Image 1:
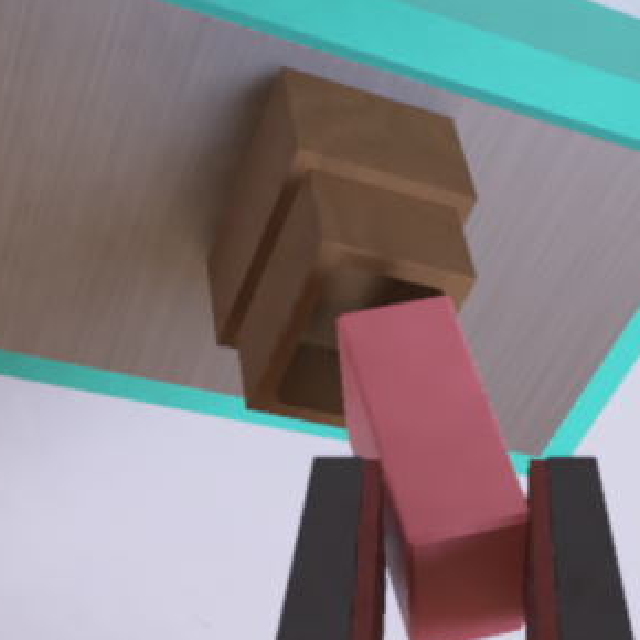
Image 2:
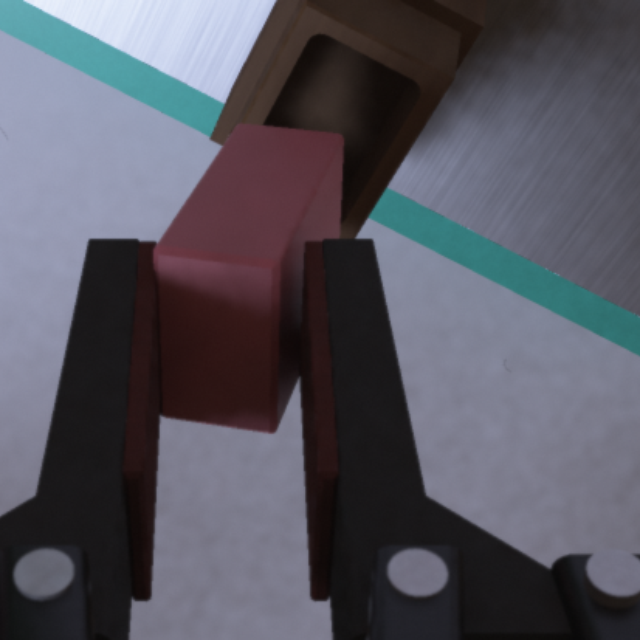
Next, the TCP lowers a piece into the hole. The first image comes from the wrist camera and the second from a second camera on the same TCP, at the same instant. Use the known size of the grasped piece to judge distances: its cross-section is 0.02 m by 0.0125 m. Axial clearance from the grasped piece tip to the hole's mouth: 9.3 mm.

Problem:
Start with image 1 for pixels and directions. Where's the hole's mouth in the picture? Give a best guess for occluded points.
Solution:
[358, 348]
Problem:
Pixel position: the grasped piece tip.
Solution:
[395, 366]
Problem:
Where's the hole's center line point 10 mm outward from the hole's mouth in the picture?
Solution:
[371, 406]
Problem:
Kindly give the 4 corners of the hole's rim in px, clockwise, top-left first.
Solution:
[335, 262], [451, 291], [379, 423], [270, 402]
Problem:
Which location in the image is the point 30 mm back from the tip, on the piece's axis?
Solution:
[465, 574]
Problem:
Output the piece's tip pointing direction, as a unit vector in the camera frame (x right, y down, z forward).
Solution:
[-0.26, -0.79, 0.56]
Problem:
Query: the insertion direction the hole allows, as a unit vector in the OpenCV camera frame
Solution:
[-0.18, -0.77, 0.61]
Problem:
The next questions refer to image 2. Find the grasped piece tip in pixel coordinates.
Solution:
[288, 206]
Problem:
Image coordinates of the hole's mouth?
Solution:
[327, 133]
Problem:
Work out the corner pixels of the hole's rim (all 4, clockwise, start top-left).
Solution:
[314, 28], [426, 86], [338, 230], [234, 177]
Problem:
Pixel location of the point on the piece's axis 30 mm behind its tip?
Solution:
[220, 335]
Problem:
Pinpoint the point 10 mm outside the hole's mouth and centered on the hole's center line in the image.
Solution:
[315, 172]
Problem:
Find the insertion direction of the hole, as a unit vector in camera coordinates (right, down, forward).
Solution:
[0.18, -0.57, 0.80]
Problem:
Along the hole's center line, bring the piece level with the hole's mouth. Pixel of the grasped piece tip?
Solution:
[300, 169]
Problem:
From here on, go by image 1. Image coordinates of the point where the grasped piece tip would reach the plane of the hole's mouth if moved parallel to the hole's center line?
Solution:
[382, 312]
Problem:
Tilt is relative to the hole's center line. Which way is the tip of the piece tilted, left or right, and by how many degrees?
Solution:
Left, 4 degrees
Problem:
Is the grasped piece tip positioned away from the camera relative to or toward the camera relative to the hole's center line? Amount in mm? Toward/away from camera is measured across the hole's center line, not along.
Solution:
Toward, 5 mm
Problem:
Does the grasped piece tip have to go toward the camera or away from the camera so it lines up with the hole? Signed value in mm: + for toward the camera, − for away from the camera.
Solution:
-5
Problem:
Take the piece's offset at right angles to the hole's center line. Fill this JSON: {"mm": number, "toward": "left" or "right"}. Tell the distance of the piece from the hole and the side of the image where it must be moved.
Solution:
{"mm": 4, "toward": "left"}
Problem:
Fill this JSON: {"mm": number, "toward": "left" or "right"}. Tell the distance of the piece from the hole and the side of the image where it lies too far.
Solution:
{"mm": 4, "toward": "right"}
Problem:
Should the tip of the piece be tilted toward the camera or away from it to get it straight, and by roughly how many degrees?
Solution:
Away from the camera, 3°
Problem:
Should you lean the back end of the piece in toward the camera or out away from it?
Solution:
toward
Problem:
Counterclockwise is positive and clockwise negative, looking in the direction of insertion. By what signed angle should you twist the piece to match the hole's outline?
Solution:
-26°
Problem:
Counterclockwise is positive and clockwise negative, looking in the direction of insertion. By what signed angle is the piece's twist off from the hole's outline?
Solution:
+26°
